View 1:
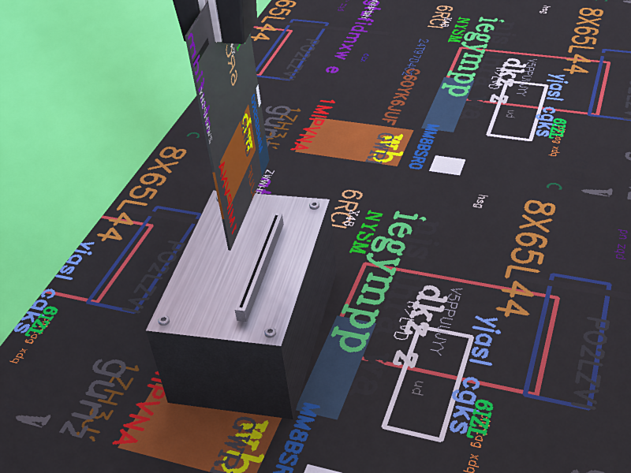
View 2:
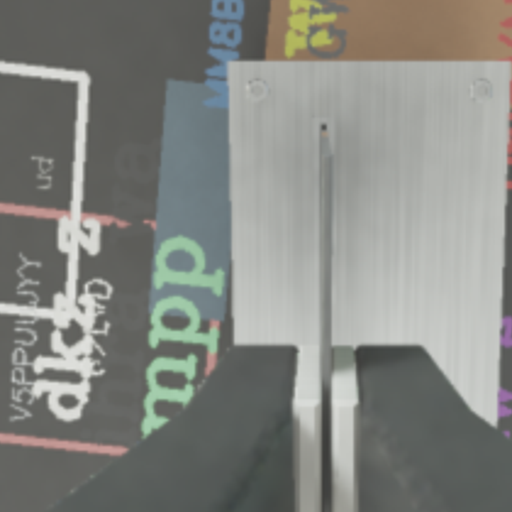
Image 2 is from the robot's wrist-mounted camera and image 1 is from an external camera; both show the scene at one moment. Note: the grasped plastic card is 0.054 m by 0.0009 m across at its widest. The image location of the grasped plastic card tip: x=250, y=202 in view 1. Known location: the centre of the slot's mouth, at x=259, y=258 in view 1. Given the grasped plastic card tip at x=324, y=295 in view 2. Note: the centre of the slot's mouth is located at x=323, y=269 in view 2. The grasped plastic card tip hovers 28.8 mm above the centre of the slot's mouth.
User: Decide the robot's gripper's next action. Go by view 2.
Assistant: It's lined up and straight, so slide it straight in.

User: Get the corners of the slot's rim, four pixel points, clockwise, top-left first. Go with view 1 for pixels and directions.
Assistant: x=274, y=216, x=277, y=216, x=243, y=305, x=239, y=305

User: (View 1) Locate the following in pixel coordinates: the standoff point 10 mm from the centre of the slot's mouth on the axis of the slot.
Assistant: x=256, y=240

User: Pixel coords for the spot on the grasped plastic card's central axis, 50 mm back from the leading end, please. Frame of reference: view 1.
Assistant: x=230, y=90

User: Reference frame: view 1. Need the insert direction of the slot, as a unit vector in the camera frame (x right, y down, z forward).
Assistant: [0.08, 0.75, 0.66]

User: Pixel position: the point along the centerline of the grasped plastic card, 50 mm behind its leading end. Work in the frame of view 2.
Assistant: x=325, y=364

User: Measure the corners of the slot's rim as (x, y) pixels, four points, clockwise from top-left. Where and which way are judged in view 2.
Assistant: x=320, y=130, x=327, y=130, x=327, y=401, x=320, y=401

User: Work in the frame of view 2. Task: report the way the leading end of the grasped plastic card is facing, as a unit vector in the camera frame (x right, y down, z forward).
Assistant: [-0.01, -0.25, 0.97]

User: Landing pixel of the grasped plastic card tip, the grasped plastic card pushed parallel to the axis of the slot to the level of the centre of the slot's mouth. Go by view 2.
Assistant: x=324, y=270

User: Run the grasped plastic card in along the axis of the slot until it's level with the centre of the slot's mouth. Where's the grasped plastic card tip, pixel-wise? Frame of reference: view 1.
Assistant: x=259, y=258
